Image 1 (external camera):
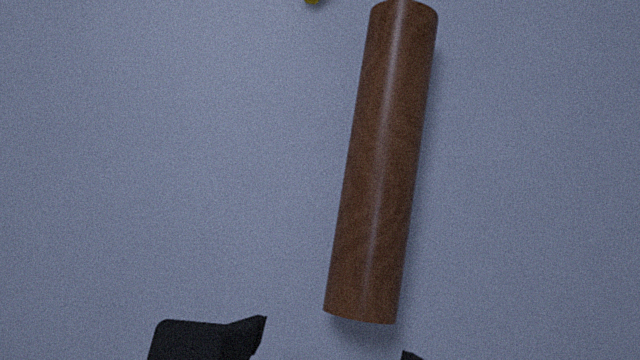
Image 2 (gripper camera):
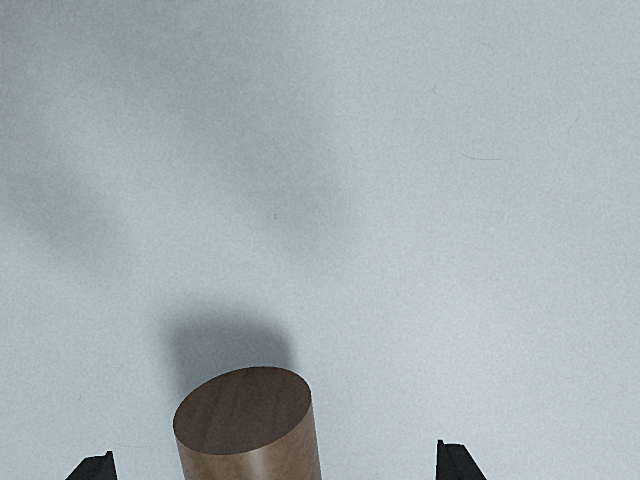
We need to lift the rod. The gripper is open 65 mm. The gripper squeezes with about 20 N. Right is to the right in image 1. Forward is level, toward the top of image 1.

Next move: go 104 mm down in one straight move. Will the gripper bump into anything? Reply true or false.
true
